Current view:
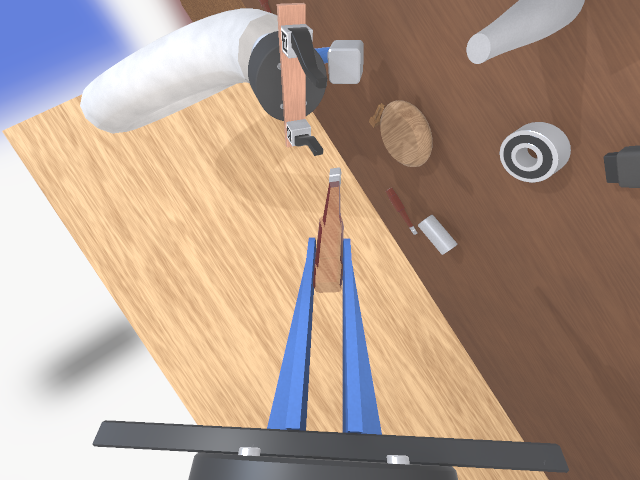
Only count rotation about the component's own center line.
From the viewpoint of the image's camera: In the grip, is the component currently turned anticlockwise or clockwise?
anticlockwise
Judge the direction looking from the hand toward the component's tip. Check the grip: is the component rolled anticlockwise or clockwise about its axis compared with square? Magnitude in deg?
12 deg anticlockwise
